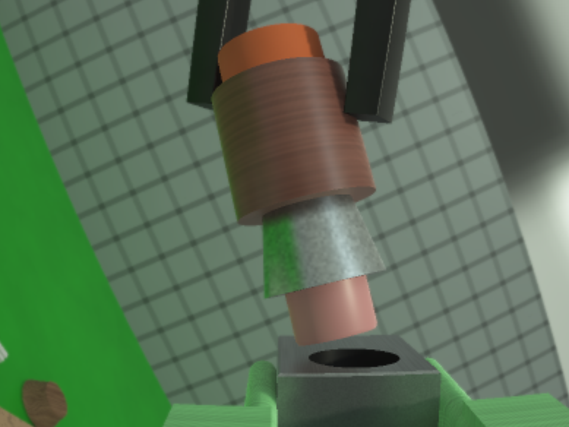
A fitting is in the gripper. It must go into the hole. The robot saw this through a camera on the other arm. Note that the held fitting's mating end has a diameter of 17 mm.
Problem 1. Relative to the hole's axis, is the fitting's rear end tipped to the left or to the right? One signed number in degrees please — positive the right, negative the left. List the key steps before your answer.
Tip at (337, 336)
50 mm back along its center line: (282, 107)
If it were straight, that would be at (338, 93)
The difference has a component of 56.8 px to the left
At about 4.7 px/mm, that's 56.8 / 4.7 = 12.1 mm
Its rear end leans asin(12.1 / 50) = 14° that way, so its tip points to the right
So: -14
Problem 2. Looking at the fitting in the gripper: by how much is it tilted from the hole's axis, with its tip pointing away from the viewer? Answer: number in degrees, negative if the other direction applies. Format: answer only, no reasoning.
-6
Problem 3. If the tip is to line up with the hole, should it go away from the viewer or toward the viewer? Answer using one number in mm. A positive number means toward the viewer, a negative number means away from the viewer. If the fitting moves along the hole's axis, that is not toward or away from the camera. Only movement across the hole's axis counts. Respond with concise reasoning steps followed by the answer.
Tip at (337, 336), hole at (354, 357)
Gap along the axis ≈ 4.1 mm
Pushed straight in, it lands at (336, 355)
Its miss has a component of 1.8 px away from the viewer
Scale that way ≈ 1.02 px/mm
Offset = 1.8 / 1.02 = 1.8 mm
So: 1.8
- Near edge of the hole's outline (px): (354, 367)
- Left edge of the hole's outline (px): (308, 356)
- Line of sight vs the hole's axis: 78°
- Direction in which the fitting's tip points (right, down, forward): [0.22, 0.95, -0.21]
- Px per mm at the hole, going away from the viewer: 1.0
